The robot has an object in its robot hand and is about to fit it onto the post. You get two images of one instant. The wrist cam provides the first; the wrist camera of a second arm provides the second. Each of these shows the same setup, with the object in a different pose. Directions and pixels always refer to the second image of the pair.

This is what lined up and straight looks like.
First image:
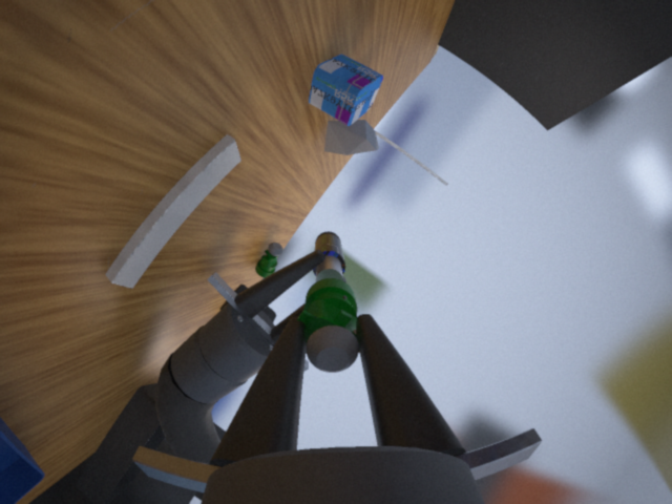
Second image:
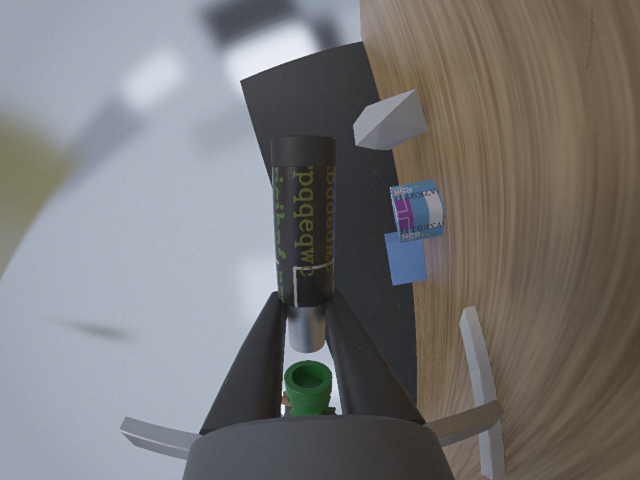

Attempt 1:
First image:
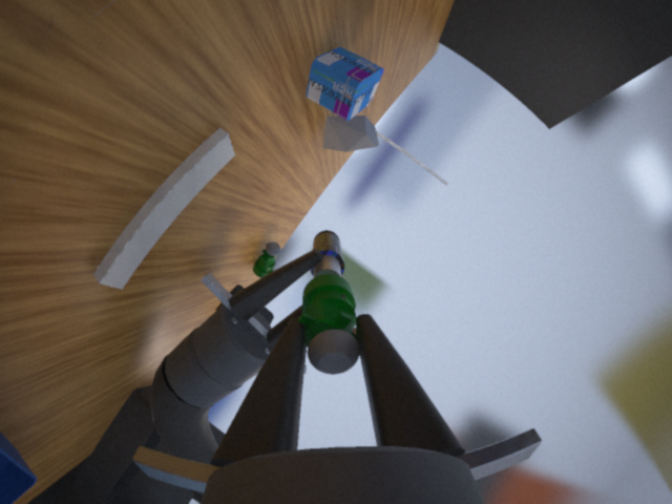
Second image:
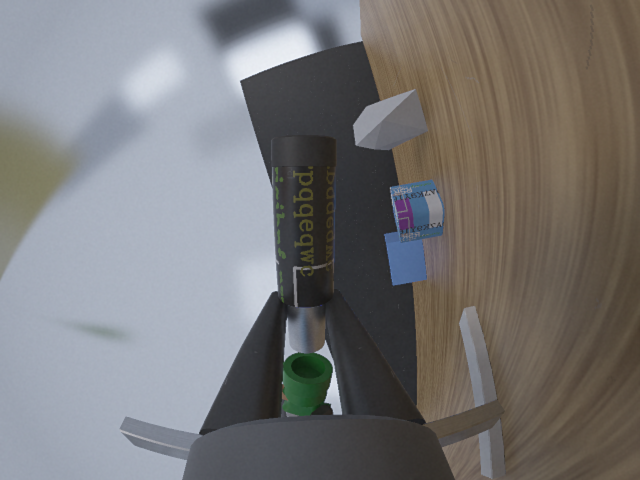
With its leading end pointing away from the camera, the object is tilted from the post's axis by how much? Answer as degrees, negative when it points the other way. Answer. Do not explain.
2

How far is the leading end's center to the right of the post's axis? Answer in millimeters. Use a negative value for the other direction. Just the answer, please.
0.2

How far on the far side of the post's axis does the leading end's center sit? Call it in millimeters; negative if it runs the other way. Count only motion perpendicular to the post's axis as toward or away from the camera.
0.1
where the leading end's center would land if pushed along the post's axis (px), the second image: [307, 341]

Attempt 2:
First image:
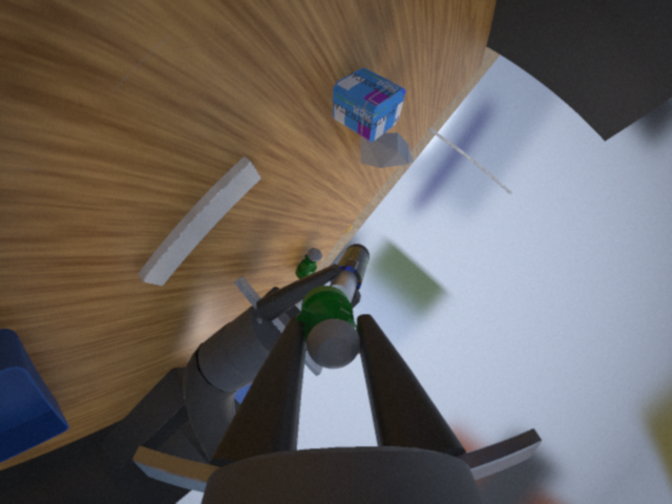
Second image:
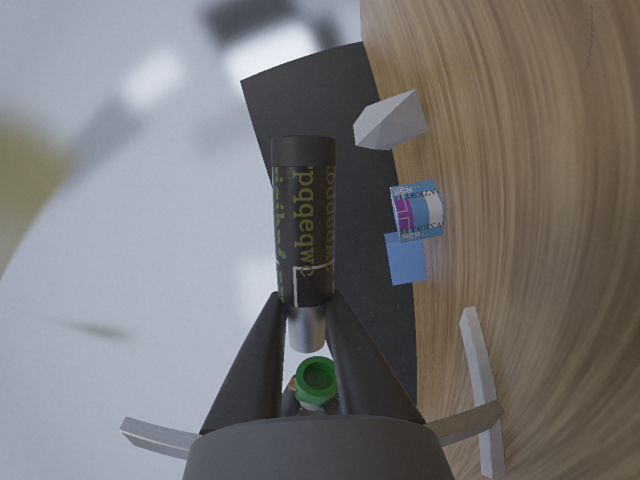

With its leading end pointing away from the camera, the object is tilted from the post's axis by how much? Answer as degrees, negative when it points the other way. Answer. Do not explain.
-20

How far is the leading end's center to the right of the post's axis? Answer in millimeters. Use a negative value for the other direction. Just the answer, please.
6.3

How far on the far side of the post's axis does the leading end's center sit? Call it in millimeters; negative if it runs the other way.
4.3
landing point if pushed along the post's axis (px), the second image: [319, 336]

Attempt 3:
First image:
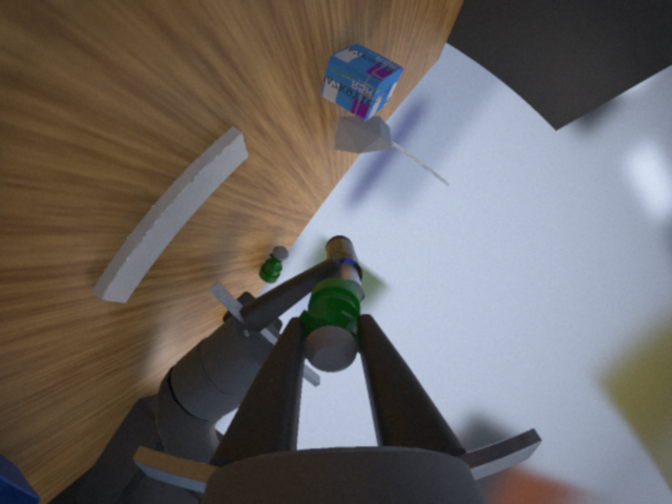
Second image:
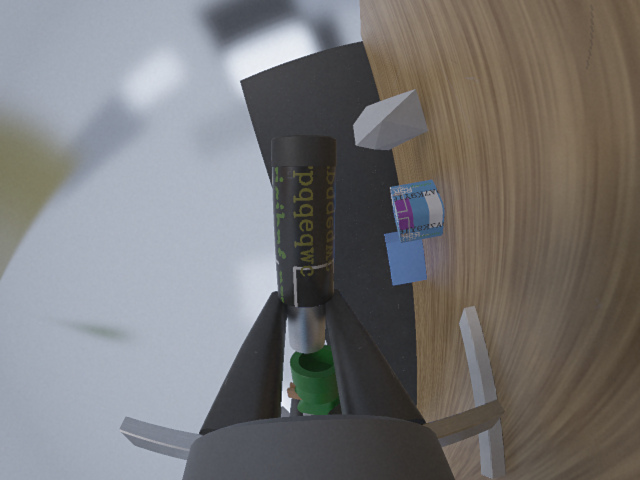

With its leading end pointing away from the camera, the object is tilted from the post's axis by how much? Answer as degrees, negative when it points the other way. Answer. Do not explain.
3

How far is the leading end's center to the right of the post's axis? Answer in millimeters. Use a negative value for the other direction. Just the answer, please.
4.9

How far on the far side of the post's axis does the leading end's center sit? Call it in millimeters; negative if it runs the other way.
-6.0
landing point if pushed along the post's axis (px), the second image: [316, 348]
